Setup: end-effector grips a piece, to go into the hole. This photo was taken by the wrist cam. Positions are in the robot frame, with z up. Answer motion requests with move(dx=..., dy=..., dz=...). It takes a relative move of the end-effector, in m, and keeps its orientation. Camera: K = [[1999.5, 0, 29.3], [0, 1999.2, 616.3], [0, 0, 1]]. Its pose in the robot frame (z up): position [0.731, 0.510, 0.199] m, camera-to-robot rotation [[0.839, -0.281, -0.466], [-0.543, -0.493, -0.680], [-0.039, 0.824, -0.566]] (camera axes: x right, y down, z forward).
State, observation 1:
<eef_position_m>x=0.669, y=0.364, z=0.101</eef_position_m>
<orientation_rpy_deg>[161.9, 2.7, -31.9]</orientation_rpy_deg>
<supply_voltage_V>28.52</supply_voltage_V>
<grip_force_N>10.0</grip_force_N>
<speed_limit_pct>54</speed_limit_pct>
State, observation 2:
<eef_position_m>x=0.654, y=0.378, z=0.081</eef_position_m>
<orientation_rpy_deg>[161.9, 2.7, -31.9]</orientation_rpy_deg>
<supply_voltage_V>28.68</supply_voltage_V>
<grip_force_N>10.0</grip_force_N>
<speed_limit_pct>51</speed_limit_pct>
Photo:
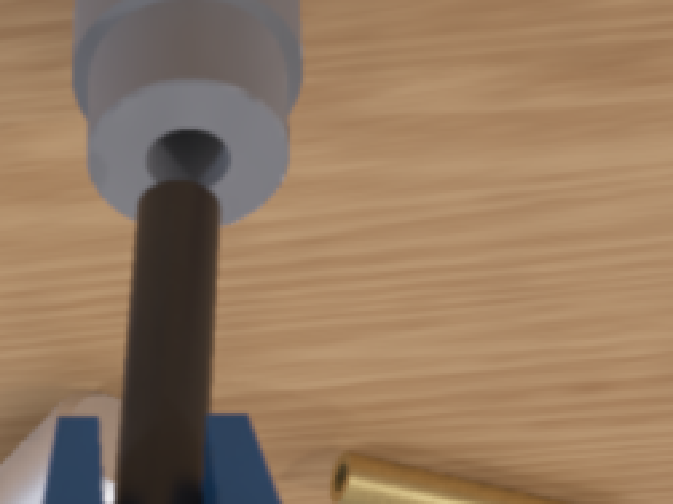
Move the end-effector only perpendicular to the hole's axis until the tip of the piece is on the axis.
move(dx=-0.001, dy=-0.003, dz=0.000)
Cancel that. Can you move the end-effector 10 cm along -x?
move(dx=-0.100, dy=0.000, dz=0.000)
